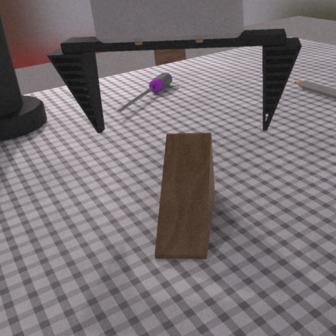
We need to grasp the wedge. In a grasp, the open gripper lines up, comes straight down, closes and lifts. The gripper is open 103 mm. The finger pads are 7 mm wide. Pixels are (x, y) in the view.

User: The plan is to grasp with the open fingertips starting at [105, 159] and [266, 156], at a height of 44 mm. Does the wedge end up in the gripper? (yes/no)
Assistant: no
